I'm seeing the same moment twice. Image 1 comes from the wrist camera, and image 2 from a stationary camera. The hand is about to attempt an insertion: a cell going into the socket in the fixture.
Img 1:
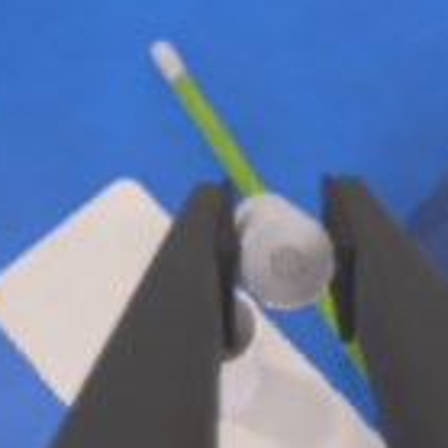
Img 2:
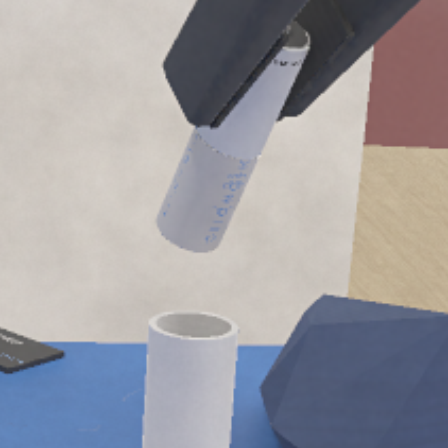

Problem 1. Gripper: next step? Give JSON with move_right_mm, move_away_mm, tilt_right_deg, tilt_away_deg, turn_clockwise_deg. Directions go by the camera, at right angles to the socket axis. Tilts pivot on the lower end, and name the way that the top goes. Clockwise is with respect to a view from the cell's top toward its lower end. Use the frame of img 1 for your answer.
{"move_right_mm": -9.8, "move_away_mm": -16.9, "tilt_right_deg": -2, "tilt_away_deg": 26, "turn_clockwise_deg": 0}
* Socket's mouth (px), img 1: (219, 327)
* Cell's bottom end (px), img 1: (265, 228)
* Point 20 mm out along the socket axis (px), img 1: (216, 301)
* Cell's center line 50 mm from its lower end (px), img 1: (287, 260)
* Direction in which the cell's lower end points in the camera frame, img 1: [-0.13, 0.00, 0.99]
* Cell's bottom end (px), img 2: (187, 231)
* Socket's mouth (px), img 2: (193, 324)
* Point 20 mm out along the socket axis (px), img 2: (200, 228)
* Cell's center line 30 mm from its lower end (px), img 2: (239, 114)
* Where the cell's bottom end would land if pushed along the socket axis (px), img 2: (183, 295)
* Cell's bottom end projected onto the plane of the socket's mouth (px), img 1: (263, 250)
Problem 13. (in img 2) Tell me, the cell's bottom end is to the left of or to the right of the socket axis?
Left
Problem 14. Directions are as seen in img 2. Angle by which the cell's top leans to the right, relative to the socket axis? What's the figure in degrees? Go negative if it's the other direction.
+17
